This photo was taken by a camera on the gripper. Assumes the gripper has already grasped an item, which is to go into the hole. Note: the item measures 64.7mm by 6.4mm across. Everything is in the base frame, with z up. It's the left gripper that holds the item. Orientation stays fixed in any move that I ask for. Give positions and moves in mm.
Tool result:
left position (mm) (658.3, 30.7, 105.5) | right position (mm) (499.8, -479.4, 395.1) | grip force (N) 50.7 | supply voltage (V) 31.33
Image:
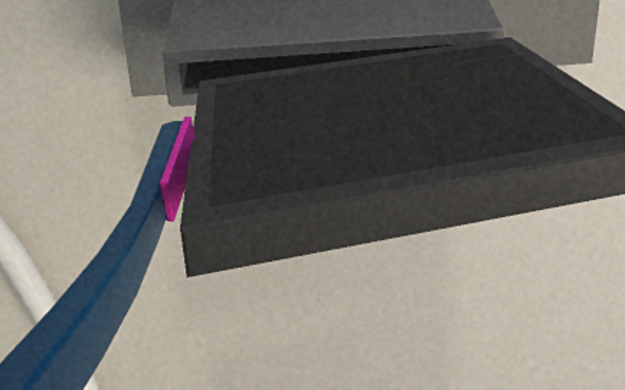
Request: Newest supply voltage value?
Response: 31.33 V
